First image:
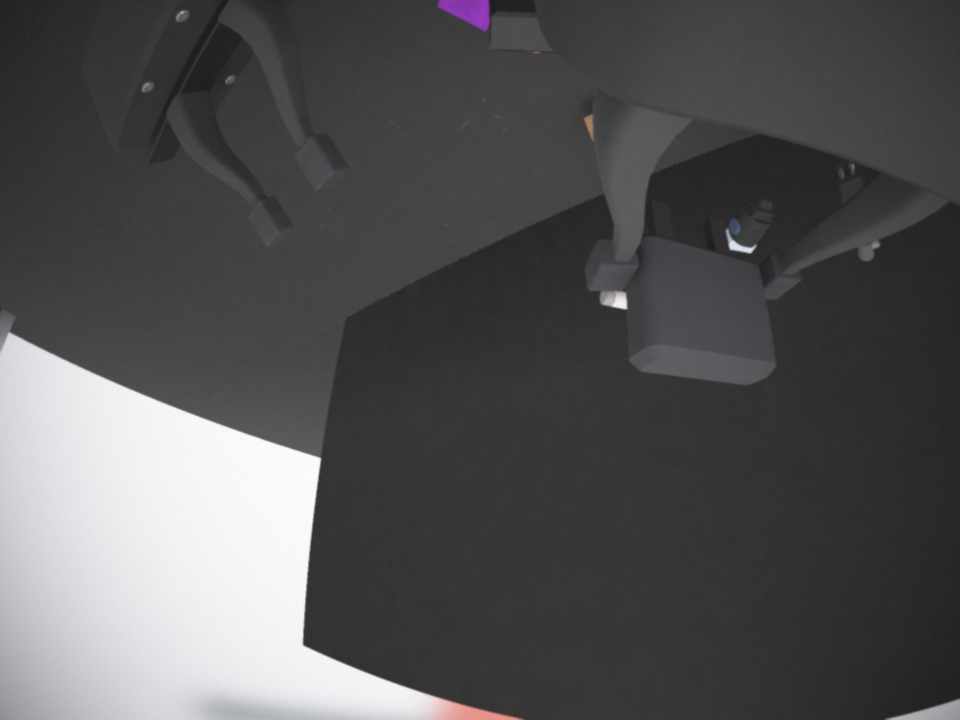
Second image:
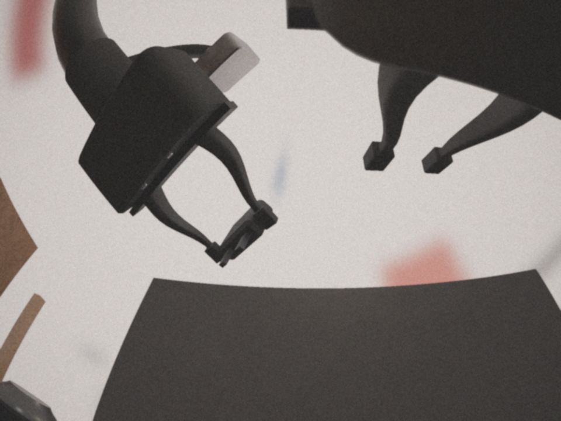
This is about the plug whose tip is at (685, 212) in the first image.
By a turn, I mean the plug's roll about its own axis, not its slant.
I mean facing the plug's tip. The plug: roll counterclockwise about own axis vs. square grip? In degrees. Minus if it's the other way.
8
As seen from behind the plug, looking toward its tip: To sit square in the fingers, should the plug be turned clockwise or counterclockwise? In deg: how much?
8 deg counterclockwise
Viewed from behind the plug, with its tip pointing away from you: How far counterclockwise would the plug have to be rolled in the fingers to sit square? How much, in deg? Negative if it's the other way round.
8
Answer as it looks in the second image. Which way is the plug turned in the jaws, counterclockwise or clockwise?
Counterclockwise
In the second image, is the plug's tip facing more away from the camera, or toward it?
Toward
